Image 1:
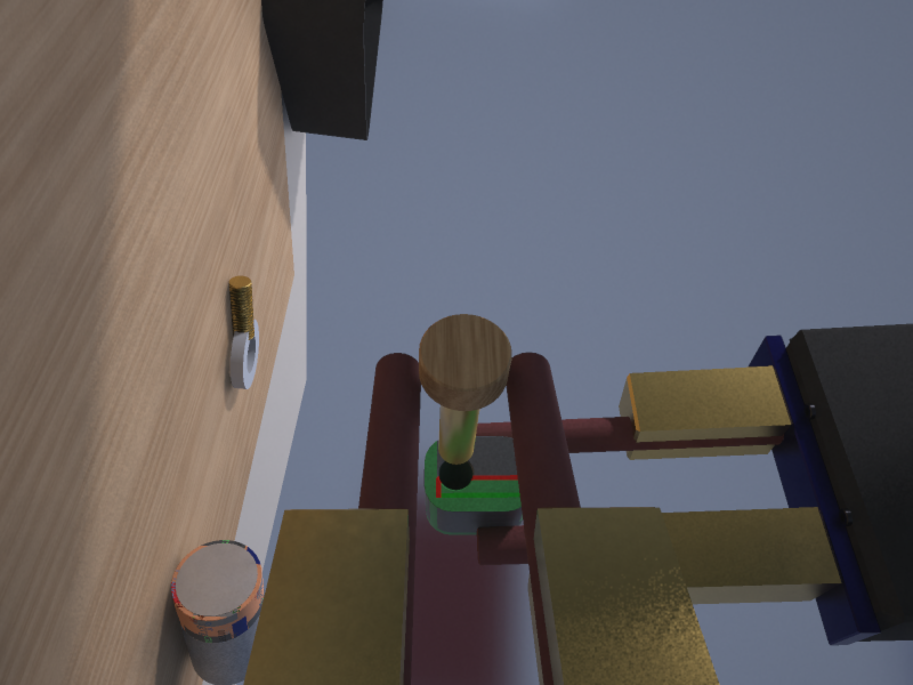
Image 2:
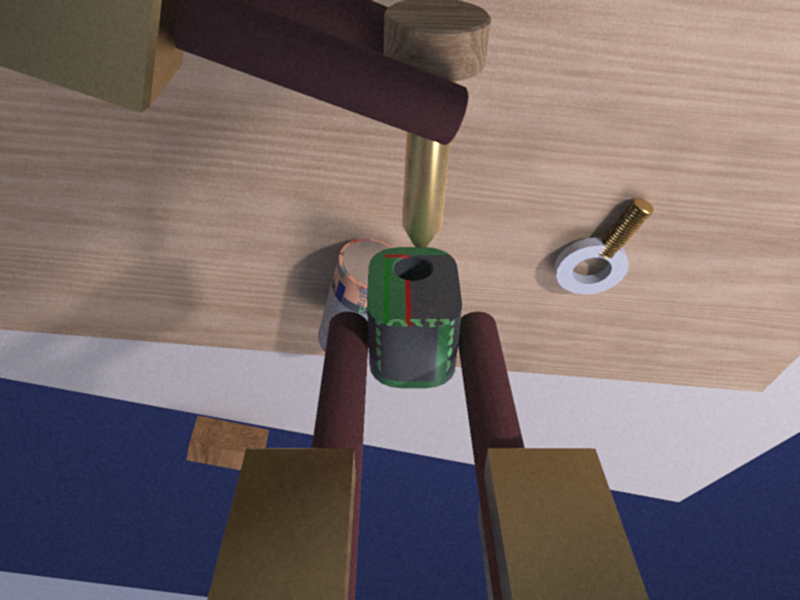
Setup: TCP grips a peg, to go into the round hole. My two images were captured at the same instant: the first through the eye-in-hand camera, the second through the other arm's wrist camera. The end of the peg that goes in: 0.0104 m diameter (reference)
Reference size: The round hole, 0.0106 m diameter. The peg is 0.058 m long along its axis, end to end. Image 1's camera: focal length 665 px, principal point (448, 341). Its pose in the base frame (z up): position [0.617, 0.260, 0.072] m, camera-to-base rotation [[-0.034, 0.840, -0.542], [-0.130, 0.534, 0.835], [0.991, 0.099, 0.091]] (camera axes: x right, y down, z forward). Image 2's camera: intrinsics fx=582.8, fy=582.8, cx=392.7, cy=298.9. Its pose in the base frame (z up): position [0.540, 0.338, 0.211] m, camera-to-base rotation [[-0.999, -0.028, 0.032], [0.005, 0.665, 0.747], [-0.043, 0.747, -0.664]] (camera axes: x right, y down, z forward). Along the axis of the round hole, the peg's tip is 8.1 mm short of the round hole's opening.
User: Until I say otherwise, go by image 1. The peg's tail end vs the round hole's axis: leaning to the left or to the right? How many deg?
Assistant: Right, 1°

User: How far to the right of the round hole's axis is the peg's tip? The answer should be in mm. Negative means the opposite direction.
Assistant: -0.4

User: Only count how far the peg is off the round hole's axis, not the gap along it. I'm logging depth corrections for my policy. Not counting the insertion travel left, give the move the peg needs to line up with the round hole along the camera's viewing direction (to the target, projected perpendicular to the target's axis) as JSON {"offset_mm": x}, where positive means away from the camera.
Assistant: {"offset_mm": -1.9}

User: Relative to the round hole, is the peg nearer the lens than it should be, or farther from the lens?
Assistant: Farther

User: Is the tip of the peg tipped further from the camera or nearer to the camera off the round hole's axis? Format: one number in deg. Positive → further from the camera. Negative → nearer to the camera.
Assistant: -2

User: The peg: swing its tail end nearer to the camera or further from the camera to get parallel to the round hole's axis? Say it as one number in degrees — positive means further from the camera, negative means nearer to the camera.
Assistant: -2
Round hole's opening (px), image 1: (455, 473)
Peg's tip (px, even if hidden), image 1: (455, 456)
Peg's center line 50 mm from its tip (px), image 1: (463, 368)
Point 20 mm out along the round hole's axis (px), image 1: (456, 446)
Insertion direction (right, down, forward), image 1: [-0.01, 0.54, 0.84]
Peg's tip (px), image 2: (420, 243)
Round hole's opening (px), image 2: (412, 267)
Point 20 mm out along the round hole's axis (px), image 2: (414, 205)
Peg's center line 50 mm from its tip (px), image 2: (434, 52)
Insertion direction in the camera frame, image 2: [0.00, 0.75, 0.66]
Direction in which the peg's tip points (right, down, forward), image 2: [-0.03, 0.73, 0.68]
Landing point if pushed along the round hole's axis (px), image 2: (419, 266)
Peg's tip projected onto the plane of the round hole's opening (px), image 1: (454, 467)
